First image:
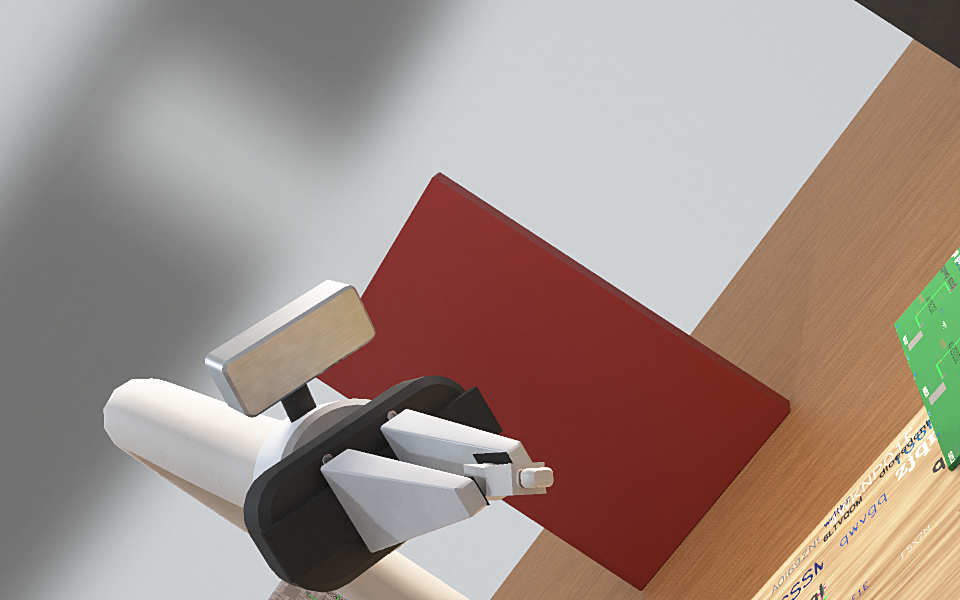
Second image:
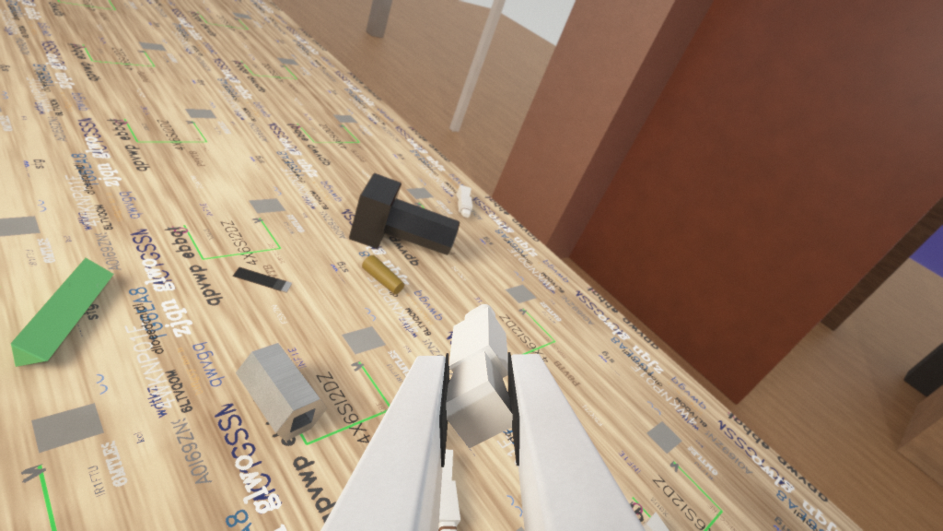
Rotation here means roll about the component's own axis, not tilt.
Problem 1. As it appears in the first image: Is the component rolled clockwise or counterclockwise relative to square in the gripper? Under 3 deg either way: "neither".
clockwise
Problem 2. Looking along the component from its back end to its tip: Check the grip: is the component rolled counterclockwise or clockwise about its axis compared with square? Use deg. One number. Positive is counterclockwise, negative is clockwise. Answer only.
+31
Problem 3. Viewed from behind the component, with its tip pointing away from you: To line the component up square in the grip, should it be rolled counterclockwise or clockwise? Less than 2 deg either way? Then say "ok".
clockwise
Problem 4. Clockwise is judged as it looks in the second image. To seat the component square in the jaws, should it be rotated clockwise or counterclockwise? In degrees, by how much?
31 deg clockwise
